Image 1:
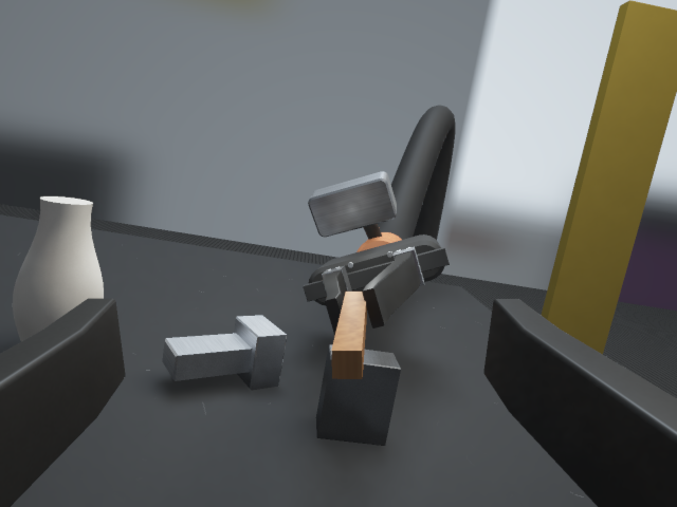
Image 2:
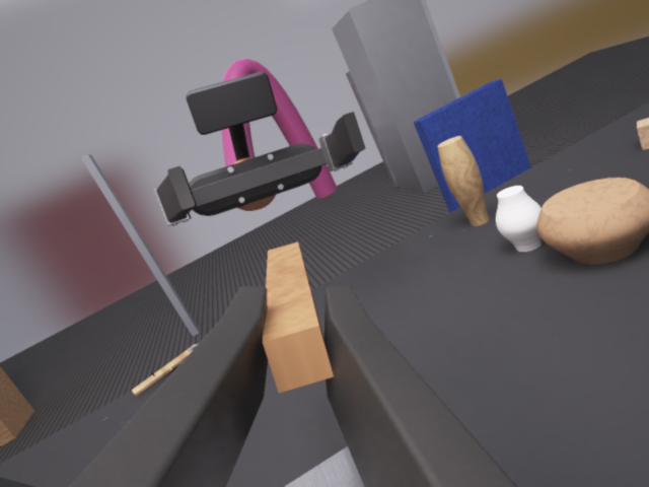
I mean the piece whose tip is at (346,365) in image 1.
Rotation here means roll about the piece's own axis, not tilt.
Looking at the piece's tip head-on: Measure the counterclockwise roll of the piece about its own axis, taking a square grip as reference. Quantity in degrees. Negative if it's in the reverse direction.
-16
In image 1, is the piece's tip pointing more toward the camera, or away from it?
Toward
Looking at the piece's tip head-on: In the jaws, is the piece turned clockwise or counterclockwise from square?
Clockwise
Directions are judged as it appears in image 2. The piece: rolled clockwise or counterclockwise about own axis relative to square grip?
Counterclockwise
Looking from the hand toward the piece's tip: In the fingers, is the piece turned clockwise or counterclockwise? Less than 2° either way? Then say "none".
Counterclockwise
